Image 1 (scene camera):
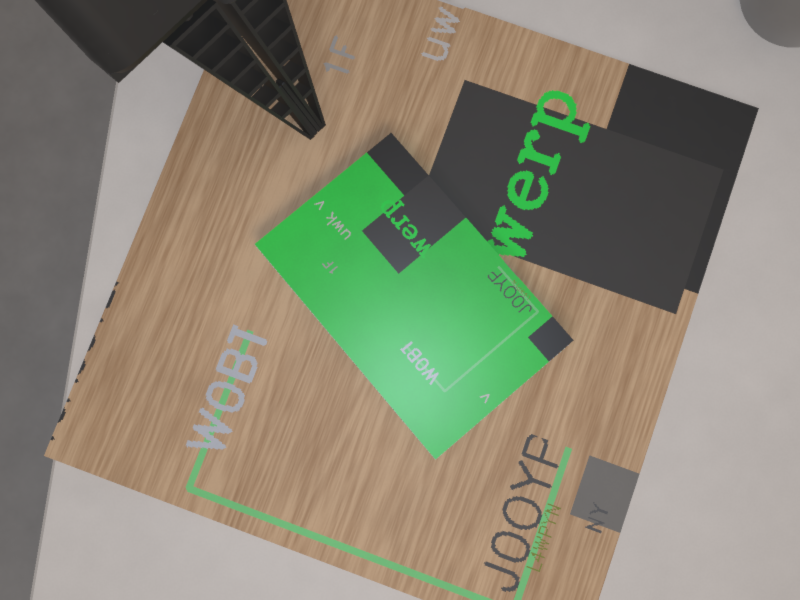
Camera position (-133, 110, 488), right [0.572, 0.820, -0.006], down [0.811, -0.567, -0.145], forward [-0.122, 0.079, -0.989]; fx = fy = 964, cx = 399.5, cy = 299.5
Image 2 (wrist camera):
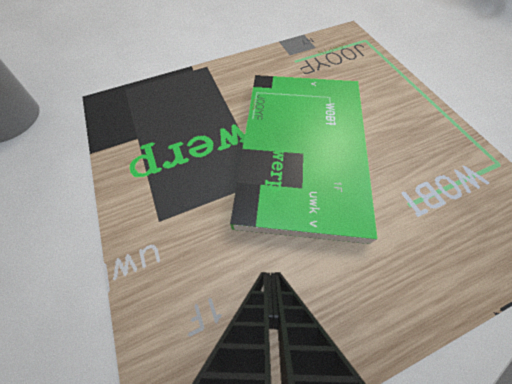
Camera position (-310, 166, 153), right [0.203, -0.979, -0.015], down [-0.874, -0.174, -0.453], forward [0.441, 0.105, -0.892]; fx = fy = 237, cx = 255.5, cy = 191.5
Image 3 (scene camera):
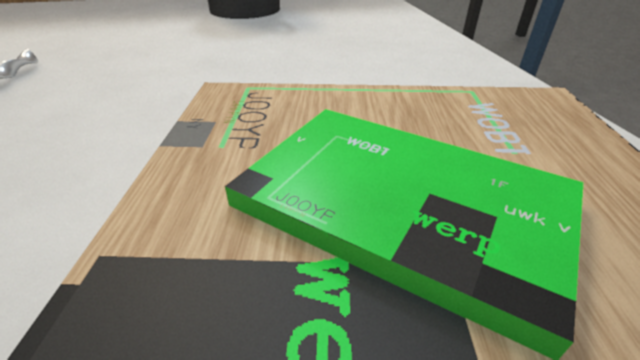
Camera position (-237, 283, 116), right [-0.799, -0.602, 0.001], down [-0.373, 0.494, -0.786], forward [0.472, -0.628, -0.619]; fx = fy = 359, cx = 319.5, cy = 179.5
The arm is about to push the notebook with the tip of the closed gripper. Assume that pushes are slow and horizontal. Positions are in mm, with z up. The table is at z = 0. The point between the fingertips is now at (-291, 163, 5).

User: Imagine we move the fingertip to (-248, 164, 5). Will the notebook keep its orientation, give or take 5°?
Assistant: Yes.

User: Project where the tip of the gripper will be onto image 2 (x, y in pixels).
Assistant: (280, 210)

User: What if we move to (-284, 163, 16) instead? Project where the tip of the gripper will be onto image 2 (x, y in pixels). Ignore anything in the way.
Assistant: (273, 263)

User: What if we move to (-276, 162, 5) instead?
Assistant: (276, 253)
